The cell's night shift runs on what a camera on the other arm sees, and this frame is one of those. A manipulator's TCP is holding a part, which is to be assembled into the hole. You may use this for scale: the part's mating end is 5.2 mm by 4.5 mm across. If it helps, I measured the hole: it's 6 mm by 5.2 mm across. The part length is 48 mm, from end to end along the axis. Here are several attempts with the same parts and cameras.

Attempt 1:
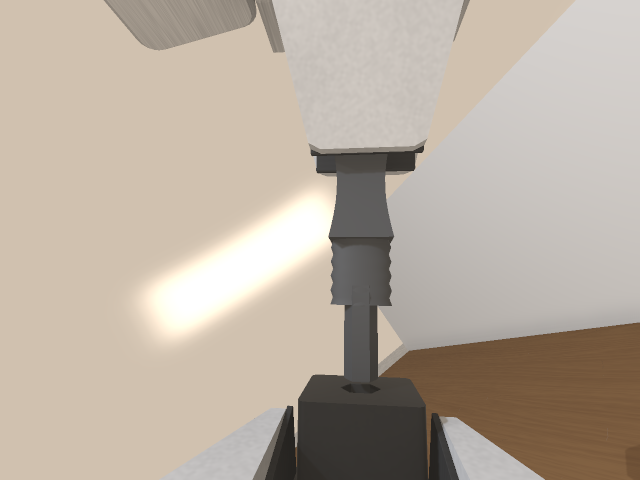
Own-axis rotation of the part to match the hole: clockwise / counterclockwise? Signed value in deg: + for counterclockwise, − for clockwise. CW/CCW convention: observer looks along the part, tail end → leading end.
0
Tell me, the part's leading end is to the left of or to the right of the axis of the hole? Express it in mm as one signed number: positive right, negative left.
0
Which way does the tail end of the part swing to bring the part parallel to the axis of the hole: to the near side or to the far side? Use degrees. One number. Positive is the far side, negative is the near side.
0
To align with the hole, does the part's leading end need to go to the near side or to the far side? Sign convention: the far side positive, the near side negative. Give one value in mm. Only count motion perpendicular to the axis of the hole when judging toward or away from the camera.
0
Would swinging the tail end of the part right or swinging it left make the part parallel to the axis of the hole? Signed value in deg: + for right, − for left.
0
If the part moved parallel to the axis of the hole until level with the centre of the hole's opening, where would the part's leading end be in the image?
(360, 388)
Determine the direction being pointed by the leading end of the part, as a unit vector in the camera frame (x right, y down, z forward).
[-0.02, 0.99, -0.16]

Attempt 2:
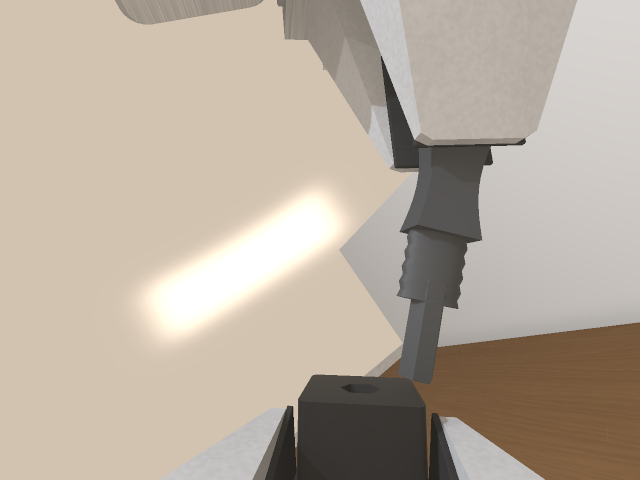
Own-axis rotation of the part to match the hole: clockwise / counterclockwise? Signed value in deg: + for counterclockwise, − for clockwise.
-14
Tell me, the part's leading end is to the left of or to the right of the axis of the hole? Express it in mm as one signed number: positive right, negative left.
8
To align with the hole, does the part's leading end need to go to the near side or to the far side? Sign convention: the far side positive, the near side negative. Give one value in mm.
2
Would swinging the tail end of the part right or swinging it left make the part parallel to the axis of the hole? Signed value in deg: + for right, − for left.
-11
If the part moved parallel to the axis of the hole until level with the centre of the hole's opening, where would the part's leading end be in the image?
(415, 394)
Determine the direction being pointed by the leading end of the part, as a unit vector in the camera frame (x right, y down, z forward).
[-0.21, 0.97, -0.15]

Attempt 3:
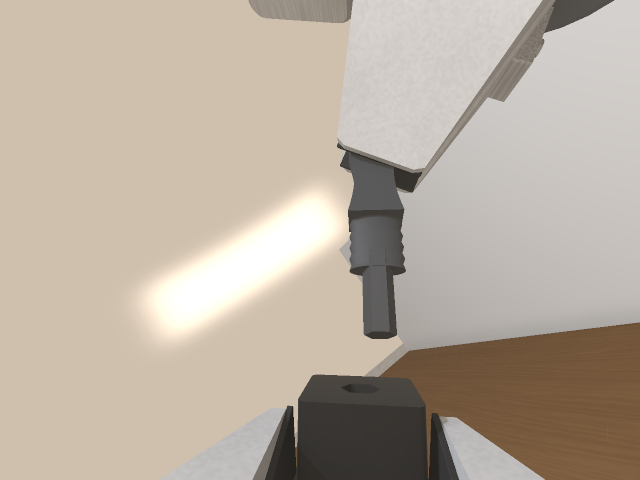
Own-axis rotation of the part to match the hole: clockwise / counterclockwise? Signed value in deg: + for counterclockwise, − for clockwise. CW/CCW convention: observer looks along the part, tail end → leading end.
0
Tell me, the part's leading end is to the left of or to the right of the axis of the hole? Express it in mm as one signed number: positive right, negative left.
3
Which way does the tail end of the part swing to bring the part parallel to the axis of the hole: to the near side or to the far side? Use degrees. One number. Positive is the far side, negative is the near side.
-21
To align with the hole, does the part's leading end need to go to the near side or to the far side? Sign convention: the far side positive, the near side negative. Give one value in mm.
0
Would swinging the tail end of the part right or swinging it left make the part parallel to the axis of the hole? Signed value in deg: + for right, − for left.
1
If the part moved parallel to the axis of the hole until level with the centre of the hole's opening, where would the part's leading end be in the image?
(381, 388)
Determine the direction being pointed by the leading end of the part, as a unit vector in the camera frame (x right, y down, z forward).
[-0.04, 0.86, -0.51]

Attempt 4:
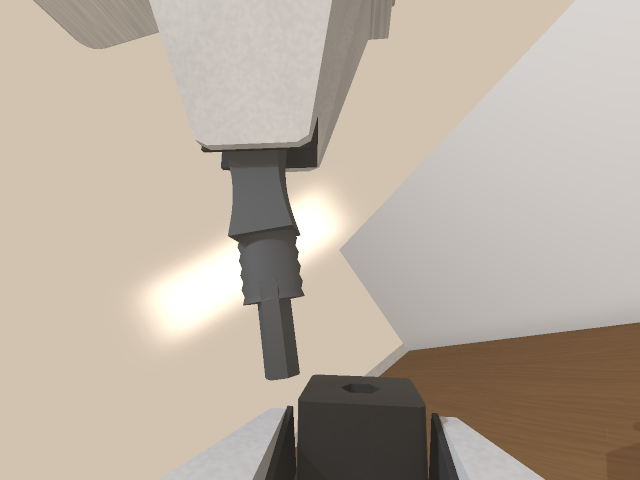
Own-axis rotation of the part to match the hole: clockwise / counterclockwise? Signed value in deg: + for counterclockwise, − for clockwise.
0
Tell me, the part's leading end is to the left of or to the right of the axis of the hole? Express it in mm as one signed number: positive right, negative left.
-12
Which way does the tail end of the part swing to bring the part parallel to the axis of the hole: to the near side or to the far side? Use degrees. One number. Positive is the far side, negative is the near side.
-4
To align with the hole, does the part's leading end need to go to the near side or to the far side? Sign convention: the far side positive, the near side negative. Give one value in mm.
3
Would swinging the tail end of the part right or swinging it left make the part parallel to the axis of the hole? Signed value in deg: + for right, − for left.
9
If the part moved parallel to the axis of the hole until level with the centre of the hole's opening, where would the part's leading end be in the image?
(282, 392)
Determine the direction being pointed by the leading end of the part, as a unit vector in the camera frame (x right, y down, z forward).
[0.15, 0.96, -0.22]

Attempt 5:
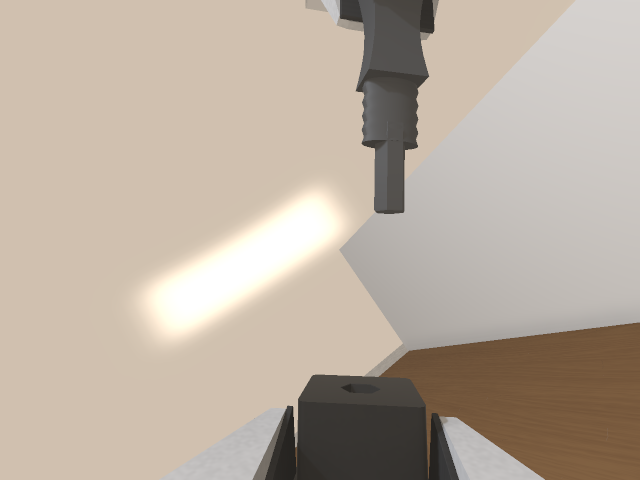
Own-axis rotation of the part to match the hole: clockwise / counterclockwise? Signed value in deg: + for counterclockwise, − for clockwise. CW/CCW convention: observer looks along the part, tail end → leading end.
-17
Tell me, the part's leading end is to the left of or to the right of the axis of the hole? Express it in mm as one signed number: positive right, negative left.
5
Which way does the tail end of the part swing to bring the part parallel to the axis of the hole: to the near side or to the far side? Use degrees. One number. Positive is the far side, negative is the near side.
6
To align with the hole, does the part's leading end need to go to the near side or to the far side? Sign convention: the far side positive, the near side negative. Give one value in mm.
0
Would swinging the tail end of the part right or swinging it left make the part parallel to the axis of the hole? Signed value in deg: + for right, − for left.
-1
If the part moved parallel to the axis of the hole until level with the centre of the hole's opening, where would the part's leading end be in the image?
(392, 390)
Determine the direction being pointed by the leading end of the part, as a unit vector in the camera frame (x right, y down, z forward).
[-0.02, 1.00, -0.06]
